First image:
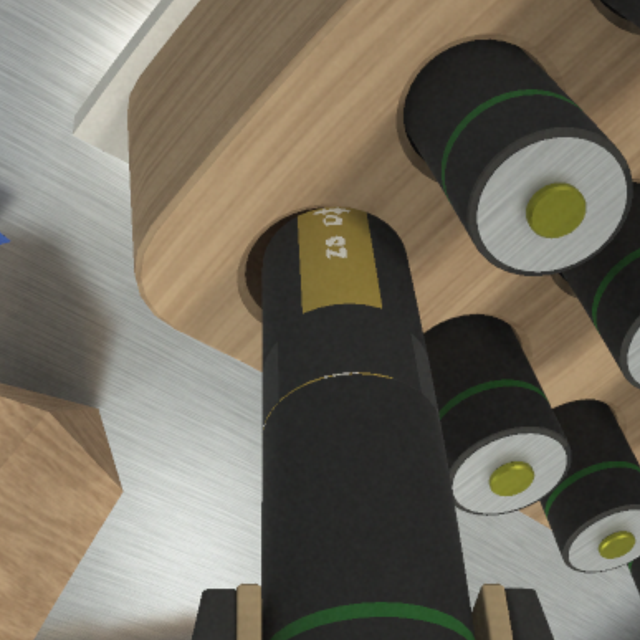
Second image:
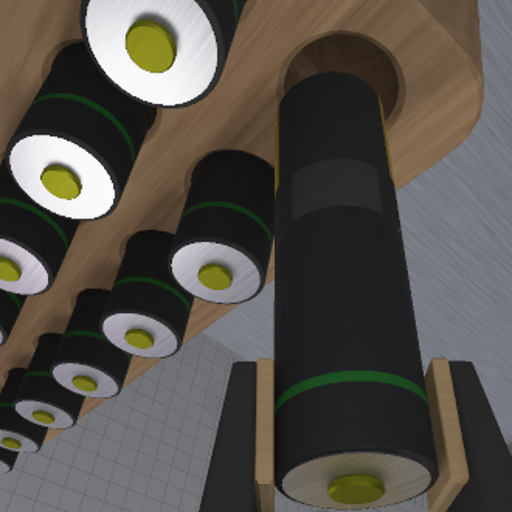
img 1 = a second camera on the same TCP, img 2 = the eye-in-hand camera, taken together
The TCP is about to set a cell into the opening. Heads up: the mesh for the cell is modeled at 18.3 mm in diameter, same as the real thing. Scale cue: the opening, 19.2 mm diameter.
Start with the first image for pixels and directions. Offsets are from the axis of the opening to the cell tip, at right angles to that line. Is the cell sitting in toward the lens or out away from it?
in
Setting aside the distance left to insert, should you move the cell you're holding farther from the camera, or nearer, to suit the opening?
Farther
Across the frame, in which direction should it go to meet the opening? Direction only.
left
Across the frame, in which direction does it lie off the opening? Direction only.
right
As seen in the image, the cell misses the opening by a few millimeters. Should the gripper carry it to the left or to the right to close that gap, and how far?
To the left, 2.3 mm
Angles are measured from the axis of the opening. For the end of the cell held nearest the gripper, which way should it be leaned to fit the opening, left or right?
right
